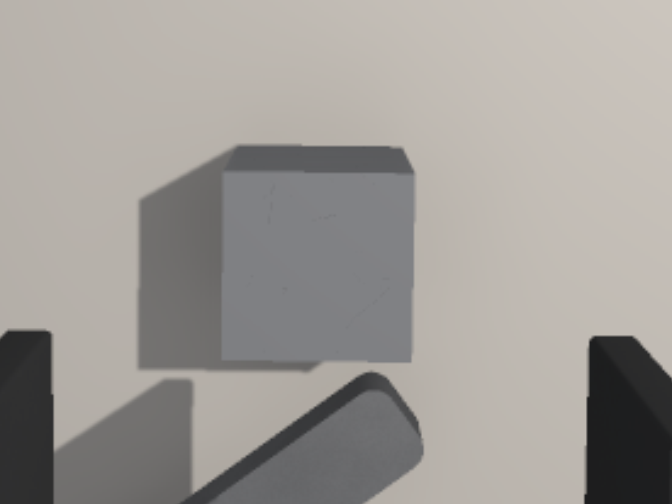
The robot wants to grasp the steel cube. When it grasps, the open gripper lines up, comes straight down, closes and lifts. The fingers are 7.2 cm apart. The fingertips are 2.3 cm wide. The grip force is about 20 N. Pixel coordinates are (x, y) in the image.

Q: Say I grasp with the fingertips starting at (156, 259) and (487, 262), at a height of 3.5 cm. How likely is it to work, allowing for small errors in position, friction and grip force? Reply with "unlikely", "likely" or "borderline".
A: likely
